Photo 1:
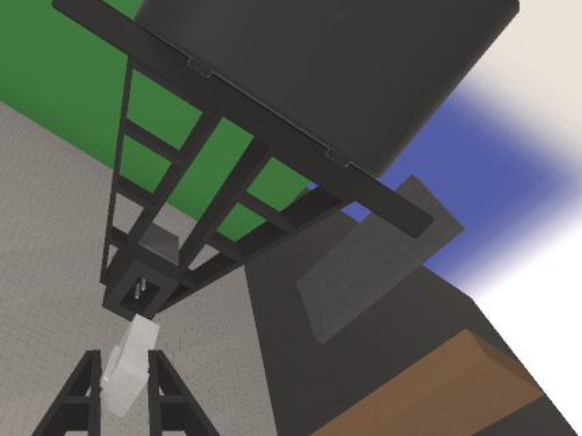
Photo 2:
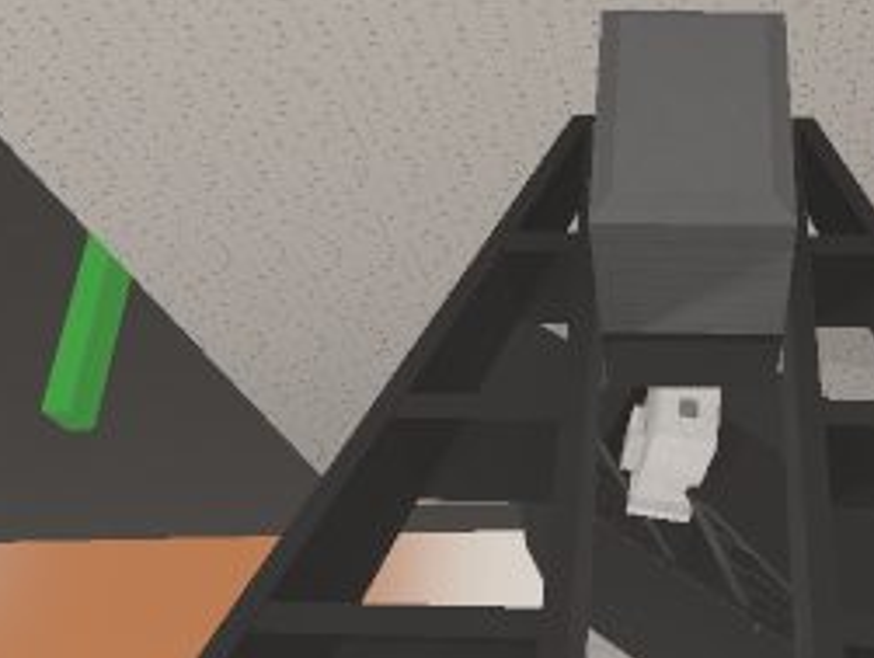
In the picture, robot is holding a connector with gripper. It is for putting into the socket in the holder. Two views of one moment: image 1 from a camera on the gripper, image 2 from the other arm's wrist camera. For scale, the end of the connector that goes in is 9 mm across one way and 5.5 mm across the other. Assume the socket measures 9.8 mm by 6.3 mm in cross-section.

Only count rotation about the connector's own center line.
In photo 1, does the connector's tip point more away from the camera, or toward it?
away
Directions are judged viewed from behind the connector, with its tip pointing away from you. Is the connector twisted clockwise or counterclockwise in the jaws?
clockwise
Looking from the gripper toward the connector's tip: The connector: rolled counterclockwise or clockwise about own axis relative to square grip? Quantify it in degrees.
clockwise, 25.8°
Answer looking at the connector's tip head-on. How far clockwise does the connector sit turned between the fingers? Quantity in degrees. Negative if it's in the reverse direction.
-25.8
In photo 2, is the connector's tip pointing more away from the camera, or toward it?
toward
